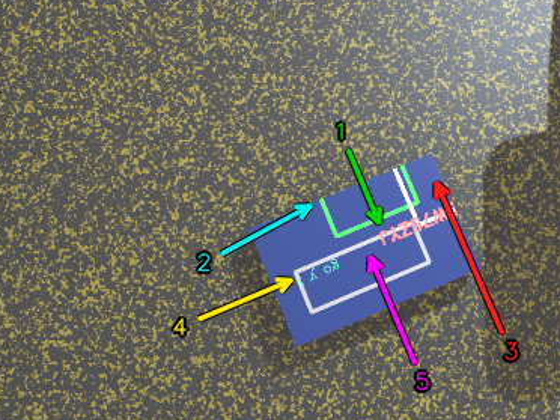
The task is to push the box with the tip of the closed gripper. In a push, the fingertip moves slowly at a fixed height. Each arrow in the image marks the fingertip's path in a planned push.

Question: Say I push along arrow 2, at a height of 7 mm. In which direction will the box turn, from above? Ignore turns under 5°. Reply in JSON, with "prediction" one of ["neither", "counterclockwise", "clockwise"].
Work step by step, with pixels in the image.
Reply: The push goes from [222, 253] to [309, 206].
In the image, it goes mostly right.
The center of mass is at [364, 249].
The push's line passes above the center of mass.
Pushing right, above the center of mass, turns it clockwise.
Answer: {"prediction": "clockwise"}
